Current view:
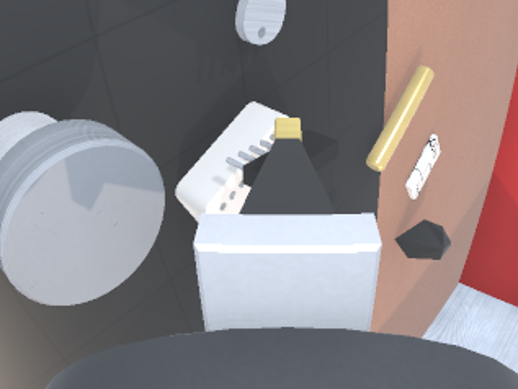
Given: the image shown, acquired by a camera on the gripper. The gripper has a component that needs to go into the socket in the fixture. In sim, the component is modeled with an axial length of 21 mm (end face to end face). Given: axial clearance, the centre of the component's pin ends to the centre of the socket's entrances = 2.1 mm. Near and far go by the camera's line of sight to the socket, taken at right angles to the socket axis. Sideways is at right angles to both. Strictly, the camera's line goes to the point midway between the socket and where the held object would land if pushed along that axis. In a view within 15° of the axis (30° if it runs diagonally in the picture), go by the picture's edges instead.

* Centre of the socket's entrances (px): (247, 177)
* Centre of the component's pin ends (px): (256, 145)
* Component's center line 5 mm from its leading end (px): (267, 150)
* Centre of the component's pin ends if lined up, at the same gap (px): (251, 180)
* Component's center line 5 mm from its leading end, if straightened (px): (267, 150)

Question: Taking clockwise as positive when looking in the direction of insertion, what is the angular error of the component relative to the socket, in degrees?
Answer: 30°

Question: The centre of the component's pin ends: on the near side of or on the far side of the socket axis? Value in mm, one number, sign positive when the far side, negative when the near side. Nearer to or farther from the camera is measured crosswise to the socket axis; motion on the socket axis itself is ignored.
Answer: -7.5

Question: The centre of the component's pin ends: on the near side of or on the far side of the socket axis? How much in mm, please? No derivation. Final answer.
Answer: Near side, 7.5 mm
